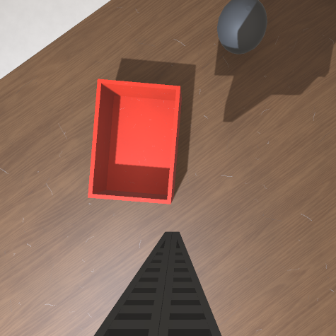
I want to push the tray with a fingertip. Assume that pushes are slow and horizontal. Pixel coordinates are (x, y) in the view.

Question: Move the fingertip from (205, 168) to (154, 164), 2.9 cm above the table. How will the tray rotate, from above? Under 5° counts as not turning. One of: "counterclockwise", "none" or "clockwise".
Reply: clockwise
